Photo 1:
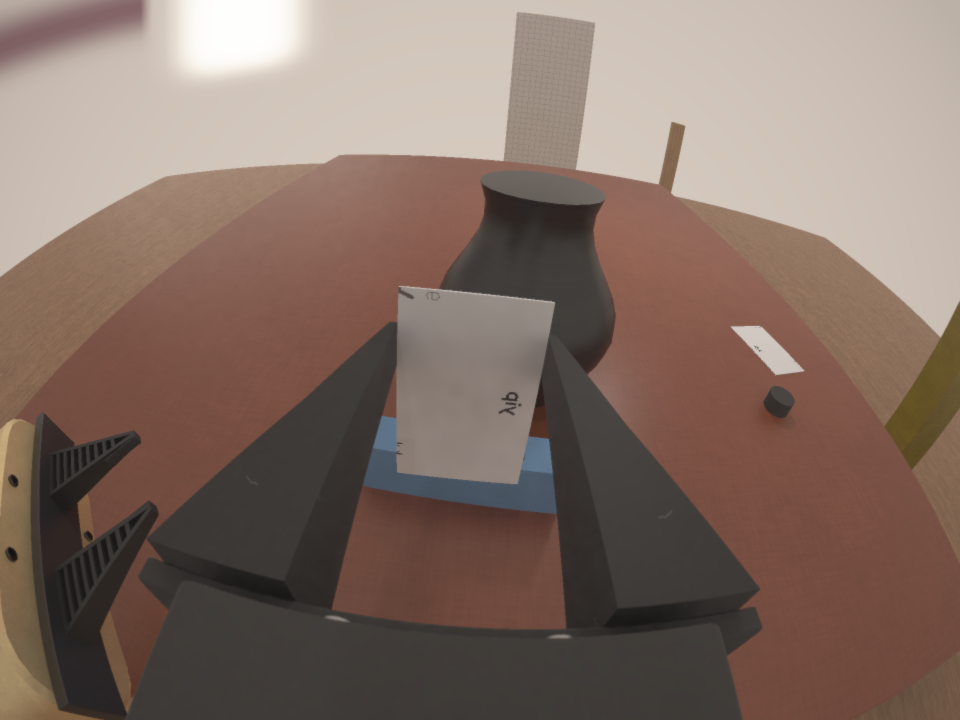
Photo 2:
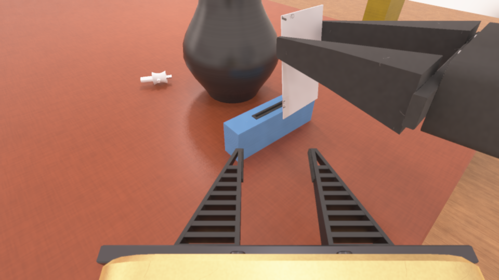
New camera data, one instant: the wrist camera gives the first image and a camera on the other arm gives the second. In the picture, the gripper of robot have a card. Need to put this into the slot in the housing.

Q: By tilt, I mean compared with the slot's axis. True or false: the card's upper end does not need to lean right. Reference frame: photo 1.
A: true
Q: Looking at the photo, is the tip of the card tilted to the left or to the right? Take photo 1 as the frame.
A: To the left.
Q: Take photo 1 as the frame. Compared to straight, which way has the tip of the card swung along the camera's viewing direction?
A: Toward the camera
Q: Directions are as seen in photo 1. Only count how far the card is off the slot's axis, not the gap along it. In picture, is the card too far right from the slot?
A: No
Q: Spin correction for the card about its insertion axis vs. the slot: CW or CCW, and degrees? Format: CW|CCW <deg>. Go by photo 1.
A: CW 5
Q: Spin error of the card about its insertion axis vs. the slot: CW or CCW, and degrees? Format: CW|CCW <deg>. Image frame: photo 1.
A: CCW 5
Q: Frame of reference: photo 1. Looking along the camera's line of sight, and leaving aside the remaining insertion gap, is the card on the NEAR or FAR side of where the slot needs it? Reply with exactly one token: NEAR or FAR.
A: NEAR
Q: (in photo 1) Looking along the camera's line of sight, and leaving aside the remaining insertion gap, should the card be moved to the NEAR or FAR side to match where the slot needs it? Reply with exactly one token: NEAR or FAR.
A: FAR
